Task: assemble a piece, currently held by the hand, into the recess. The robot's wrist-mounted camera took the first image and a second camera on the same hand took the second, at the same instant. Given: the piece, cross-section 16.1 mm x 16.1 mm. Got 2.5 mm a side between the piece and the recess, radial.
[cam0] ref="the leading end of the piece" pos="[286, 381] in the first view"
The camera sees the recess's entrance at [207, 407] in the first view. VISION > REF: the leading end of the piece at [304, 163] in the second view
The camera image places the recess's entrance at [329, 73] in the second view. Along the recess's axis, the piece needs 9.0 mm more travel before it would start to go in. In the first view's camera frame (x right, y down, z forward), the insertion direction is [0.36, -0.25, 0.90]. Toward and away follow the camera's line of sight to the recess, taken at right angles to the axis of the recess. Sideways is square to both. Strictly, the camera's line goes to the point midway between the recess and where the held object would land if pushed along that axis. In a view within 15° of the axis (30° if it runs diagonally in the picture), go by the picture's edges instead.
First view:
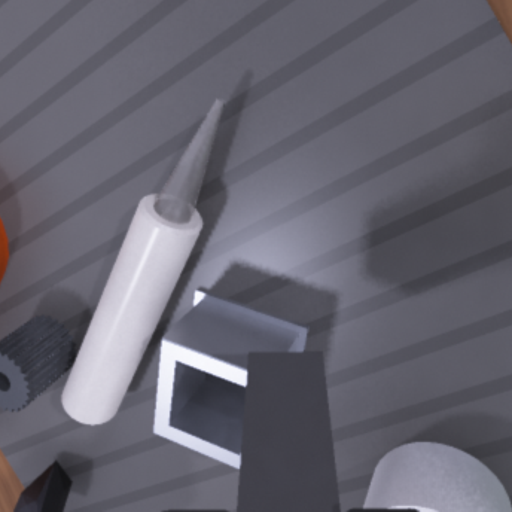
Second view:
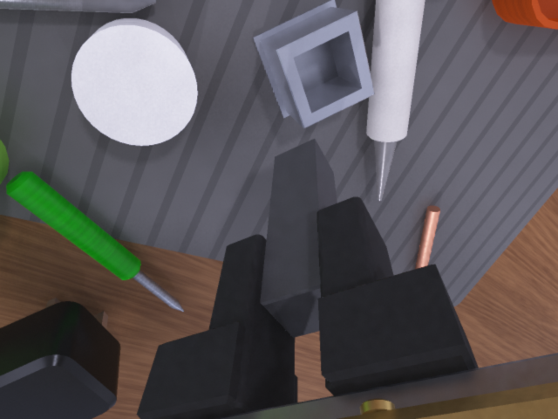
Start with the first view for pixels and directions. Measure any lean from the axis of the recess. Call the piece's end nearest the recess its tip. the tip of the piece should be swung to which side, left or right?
right

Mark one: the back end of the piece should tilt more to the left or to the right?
left

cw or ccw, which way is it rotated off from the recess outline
ccw

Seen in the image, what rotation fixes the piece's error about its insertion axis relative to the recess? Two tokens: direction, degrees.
clockwise 9

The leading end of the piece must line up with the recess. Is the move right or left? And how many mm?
11.7 mm left

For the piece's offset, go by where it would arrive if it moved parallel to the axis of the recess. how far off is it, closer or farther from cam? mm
closer, 29.2 mm

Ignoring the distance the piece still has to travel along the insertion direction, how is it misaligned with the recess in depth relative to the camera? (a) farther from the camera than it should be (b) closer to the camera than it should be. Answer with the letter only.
b
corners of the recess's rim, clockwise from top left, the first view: [175, 359], [250, 388], [240, 455], [168, 425]
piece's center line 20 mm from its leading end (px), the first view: [287, 449]
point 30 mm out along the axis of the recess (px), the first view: [144, 493]
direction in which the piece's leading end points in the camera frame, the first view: [0.01, -0.31, 0.95]
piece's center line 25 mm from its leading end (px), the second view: [305, 206]
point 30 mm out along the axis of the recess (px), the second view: [370, 95]
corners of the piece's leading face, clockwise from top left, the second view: [276, 156], [314, 139], [331, 171], [295, 185]
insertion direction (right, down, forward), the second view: [-0.28, -0.51, 0.81]
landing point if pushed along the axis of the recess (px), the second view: [296, 154]
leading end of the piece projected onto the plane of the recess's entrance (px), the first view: [299, 359]
